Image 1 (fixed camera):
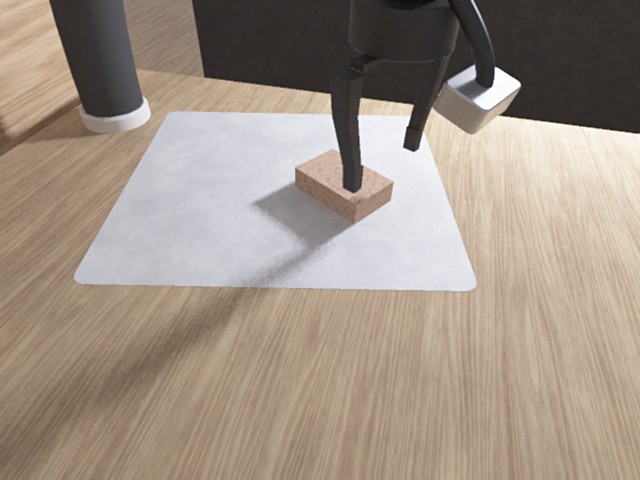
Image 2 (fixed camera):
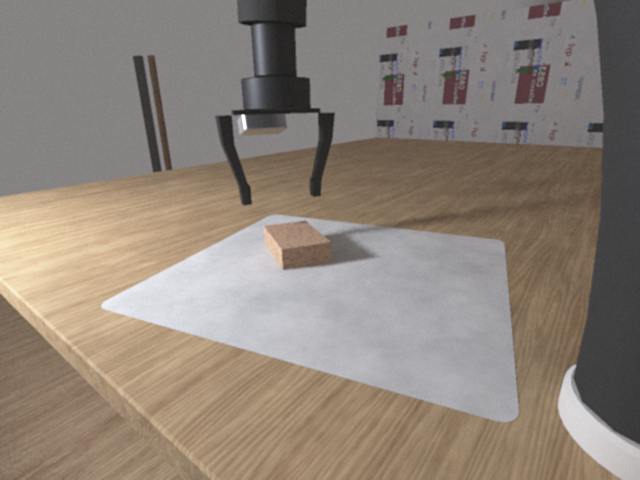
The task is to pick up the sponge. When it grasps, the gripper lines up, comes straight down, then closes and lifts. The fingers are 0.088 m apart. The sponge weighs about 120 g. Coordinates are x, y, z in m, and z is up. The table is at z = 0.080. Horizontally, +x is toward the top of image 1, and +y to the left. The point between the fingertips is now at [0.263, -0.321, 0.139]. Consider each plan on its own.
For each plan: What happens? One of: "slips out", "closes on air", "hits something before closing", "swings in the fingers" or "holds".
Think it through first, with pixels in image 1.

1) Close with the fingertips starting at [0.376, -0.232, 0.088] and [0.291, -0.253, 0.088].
Open fingertips: [298, 150] and [314, 191]
Their height above the table: 0.008 m
Way in: a finger hits the sponge at [312, 178].
Answer: hits something before closing

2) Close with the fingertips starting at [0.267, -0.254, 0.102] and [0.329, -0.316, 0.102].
Open fingertips: [315, 193] and [368, 162]
Their height above the table: 0.022 m
Way in: clear.
The fingers overlap it by 0.004 m from their tips.
Width at the pads: 0.060 m
Once gripped, the pads press on it head-on.
Weight: about 120 g
Center of mass: [342, 183], 0.001 m horizontally from the middle of where it's gripped
The pads can hold that.
Answer: holds

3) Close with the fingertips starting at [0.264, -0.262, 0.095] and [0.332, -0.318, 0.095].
Open fingertips: [322, 200] and [369, 166]
Their height above the table: 0.015 m
Way in: clear.
The fingers overlap it by 0.011 m from their tips.
Width at the pads: 0.062 m
Once gripped, the pads press on it about 5° from head-on.
Weight: about 120 g
Center of mass: [342, 183], 0.004 m horizontally from the middle of where it's gripped
The pads can hold that.
Answer: holds

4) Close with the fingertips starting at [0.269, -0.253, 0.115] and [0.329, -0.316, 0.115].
Open fingertips: [314, 182] and [370, 153]
Their height above the table: 0.035 m
Way in: clear.
Between the pads: nothing. They close 0.008 m short of it.
Answer: closes on air

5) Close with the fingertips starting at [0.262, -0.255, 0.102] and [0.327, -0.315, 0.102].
Open fingertips: [316, 196] and [367, 164]
Their height above the table: 0.022 m
Way in: clear.
The fingers overlap it by 0.004 m from their tips.
Width at the pads: 0.061 m
Once gripped, the pads press on it head-on.
Weight: about 120 g
Center of mass: [342, 183], 0.003 m horizontally from the middle of where it's gripped
The pads can hold that.
Answer: holds

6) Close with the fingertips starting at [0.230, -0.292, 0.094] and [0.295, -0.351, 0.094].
Open fingertips: [352, 222] and [401, 185]
Their height above the table: 0.014 m
Way in: clear.
The fingers overlap it by 0.012 m from their tips.
Width at the pads: 0.060 m
Once gripped, the pads press on it head-on.
Weight: about 120 g
Center of mass: [342, 183], 0.047 m horizontally from the middle of where it's gripped
The pads can hold that.
Answer: holds

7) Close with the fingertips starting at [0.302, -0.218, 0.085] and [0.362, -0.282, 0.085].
Open fingertips: [283, 187] and [337, 159]
Their height above the table: 0.005 m
Way in: clear.
The fingers overlap it by 0.022 m from their tips.
Width at the pads: 0.060 m
Once gripped, the pads press on it head-on.
Weight: about 120 g
Center of mass: [342, 183], 0.046 m horizontally from the middle of where it's gripped
The pads can hold that.
Answer: holds

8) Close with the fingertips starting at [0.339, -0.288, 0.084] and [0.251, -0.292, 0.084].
Open fingertips: [343, 170] and [351, 216]
Their height above the table: 0.004 m
Way in: a finger hits the sponge at [338, 154].
Answer: hits something before closing
